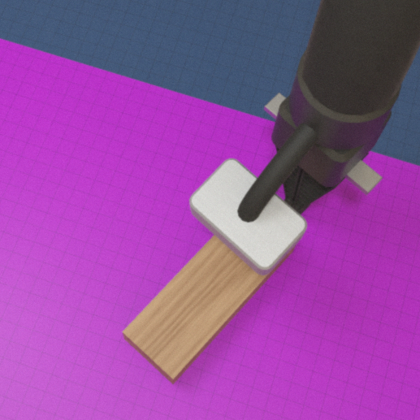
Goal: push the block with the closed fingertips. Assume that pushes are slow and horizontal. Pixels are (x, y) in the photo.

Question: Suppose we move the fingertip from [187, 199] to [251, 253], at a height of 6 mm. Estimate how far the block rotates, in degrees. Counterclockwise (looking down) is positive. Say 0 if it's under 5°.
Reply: -24
